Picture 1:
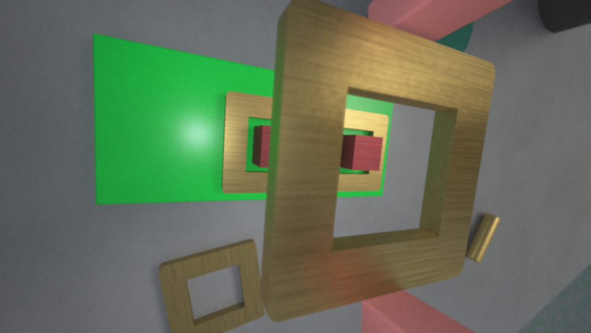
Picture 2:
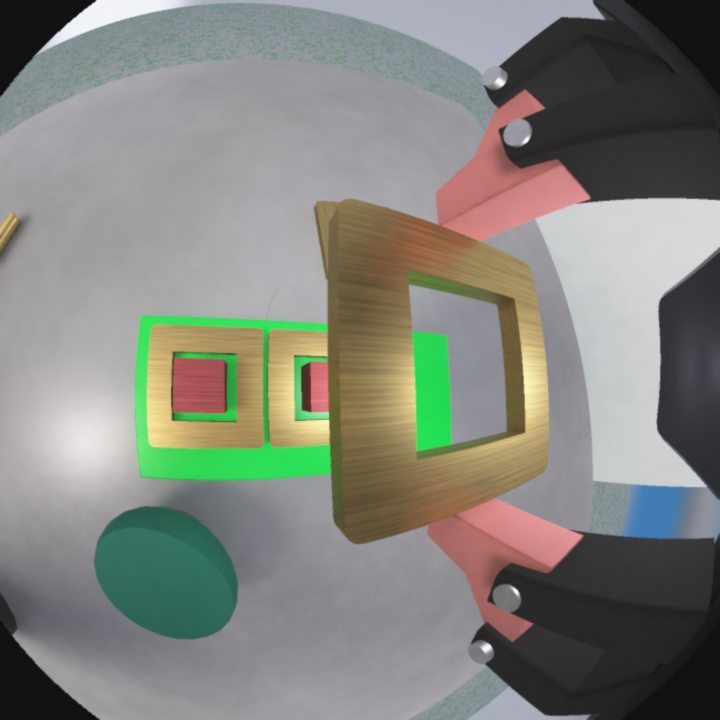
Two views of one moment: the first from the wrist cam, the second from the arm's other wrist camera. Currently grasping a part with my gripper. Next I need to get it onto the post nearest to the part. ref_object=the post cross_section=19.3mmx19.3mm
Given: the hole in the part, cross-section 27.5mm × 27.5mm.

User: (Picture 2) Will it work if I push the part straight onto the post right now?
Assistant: Yes. It's lined up and straight, so slide it straight on.
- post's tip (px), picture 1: [281, 147]
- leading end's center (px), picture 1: [381, 169]
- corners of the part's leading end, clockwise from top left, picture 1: [277, 7], [472, 70], [442, 264], [258, 304]
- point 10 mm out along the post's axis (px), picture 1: [289, 149]
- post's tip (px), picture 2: [335, 386]
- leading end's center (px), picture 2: [459, 366]
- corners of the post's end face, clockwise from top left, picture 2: [310, 361], [357, 362], [358, 410], [311, 412]
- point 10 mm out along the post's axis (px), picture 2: [344, 385]
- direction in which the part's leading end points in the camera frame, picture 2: [-0.41, 0.13, 0.90]
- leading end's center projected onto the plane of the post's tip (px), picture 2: [337, 384]
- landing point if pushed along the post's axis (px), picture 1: [279, 149]
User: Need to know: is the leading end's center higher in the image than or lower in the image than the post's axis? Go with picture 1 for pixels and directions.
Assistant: lower
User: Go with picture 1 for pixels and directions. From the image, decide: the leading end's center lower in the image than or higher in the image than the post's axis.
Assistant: lower
